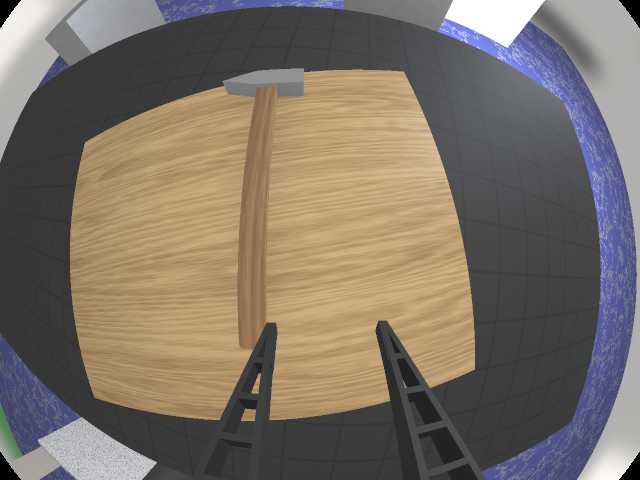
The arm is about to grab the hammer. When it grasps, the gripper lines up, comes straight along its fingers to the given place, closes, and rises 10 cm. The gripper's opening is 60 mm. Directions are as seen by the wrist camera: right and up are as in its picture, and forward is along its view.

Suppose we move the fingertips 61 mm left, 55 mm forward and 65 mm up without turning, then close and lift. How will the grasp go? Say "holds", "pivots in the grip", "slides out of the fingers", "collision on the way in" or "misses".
pivots in the grip

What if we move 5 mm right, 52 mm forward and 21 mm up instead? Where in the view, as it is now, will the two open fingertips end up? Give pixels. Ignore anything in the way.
(293, 279) and (368, 278)

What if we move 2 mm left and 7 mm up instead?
(272, 316) and (373, 315)
